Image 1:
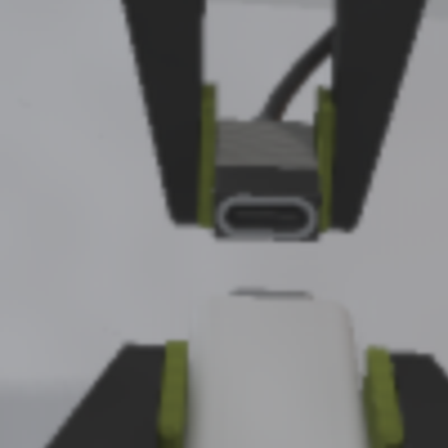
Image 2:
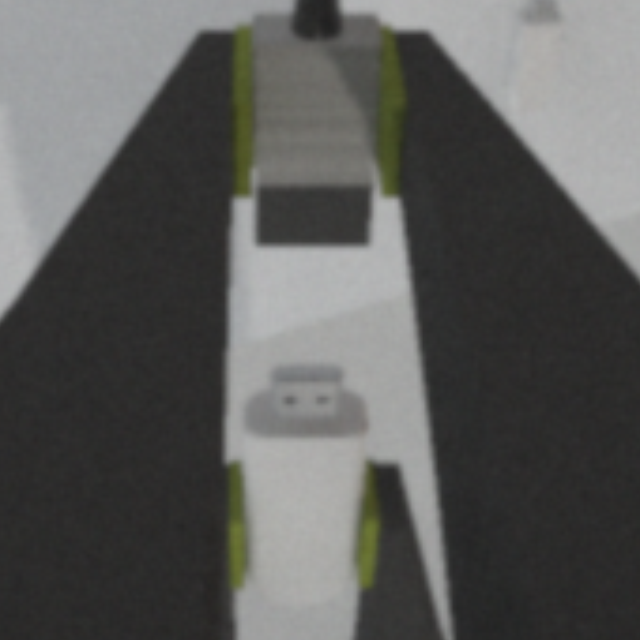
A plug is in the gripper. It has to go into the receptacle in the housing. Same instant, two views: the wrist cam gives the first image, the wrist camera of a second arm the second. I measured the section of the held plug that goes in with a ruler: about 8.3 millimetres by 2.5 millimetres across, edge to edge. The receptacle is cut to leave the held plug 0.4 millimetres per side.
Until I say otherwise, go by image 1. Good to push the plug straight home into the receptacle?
Yes. It's lined up and straight, so guide it straight in.
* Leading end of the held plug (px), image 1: (270, 301)
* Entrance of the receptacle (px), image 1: (267, 217)
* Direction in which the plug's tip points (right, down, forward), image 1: [0.02, -0.46, 0.89]
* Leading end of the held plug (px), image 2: (306, 372)
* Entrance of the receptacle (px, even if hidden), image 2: (311, 231)
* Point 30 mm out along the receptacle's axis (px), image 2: (305, 425)
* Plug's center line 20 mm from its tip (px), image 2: (303, 482)
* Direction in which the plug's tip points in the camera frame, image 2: [0.00, -0.85, -0.53]
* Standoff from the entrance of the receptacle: 20.7 mm
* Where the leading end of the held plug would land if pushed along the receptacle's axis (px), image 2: (311, 231)
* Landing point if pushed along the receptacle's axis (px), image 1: (267, 217)
